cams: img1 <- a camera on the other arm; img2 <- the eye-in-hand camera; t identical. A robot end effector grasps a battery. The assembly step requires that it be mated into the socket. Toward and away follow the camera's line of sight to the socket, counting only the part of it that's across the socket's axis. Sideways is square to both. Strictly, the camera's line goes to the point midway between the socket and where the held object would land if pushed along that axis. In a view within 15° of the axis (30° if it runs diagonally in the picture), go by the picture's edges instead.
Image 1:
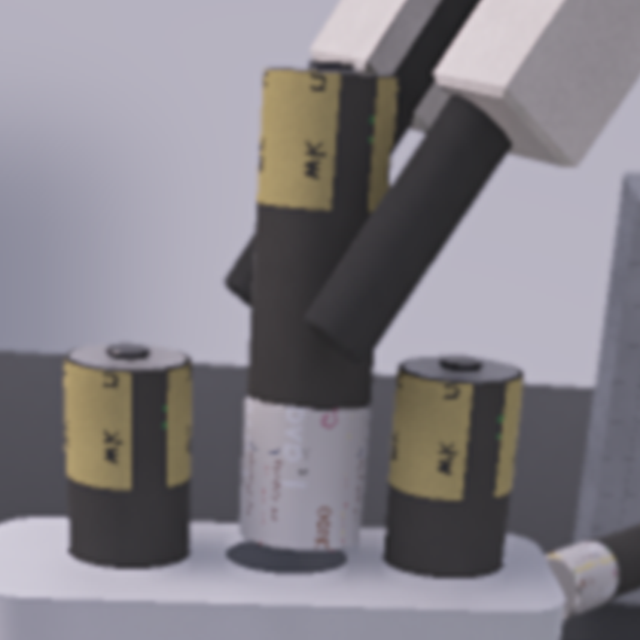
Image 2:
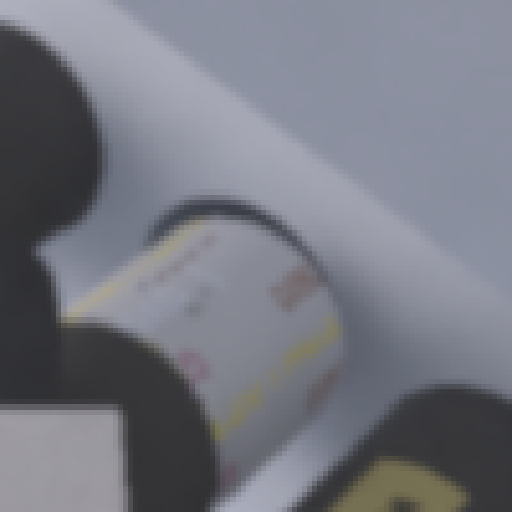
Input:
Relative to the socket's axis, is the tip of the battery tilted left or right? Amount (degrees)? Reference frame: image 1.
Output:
left, 1 degree
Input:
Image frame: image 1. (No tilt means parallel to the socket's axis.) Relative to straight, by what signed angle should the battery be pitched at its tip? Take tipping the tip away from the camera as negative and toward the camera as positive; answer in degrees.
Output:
-4°
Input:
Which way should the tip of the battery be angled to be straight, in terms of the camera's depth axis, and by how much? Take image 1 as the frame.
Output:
Away from the camera, 4°
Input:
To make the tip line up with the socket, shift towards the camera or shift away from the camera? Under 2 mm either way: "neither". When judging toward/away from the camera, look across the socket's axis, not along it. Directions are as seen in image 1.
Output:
neither
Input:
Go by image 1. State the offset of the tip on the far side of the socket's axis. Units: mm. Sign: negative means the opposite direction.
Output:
0.9
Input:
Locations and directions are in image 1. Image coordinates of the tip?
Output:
[299, 538]
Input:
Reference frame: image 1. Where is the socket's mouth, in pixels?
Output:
[286, 555]
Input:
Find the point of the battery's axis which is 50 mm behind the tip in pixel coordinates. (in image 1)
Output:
[321, 216]
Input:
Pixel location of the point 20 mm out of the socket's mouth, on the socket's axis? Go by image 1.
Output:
[291, 436]
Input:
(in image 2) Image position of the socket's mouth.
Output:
[237, 306]
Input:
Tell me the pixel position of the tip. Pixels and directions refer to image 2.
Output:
[241, 328]
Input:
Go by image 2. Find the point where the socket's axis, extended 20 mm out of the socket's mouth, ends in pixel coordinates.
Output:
[111, 407]
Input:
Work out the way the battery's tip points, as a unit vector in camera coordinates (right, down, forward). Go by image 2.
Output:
[0.55, -0.48, 0.69]
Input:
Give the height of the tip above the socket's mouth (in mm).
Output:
2.9 mm
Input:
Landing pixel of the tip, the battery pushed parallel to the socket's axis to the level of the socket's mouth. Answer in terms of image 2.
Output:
[258, 314]
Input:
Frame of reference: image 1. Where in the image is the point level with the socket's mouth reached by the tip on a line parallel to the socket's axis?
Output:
[298, 554]
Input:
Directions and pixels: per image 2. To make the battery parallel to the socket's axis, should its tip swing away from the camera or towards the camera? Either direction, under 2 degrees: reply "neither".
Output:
towards
